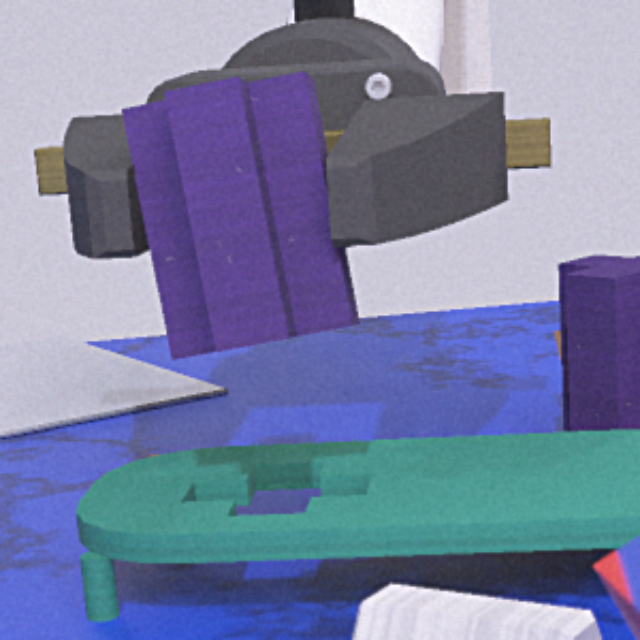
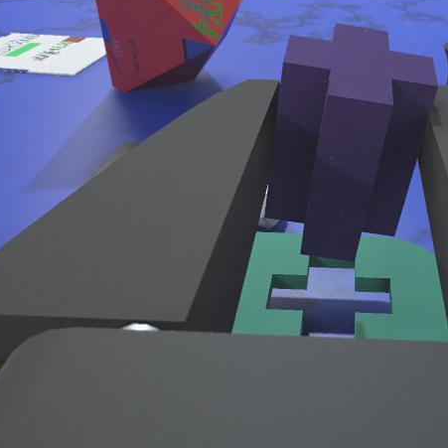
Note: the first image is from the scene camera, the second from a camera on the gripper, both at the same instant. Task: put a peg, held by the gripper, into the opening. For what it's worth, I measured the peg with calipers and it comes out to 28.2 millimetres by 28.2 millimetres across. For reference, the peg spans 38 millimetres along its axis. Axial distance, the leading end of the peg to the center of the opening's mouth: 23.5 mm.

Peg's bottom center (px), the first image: [267, 341]
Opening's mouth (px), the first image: [278, 487]
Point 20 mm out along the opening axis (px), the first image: [268, 364]
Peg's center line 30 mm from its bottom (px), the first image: [229, 148]
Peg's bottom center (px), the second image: [331, 209]
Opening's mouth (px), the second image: [330, 293]
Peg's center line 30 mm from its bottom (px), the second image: [353, 96]
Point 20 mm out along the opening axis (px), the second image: [331, 222]
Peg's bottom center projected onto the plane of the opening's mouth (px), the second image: [329, 293]
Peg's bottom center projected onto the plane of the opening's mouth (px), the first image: [279, 487]
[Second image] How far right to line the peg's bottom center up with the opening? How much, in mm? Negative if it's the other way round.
0.2
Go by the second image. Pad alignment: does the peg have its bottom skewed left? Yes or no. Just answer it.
Yes
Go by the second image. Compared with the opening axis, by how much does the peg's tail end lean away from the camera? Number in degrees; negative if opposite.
-10
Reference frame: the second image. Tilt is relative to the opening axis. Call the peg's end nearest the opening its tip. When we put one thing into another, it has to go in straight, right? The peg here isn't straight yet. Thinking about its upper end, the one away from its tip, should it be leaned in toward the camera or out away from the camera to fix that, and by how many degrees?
Out away from the camera, 10 degrees.
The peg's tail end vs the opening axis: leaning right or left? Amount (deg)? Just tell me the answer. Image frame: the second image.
Right, 8°
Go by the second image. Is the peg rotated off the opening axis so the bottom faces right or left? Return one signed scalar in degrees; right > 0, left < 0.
-8
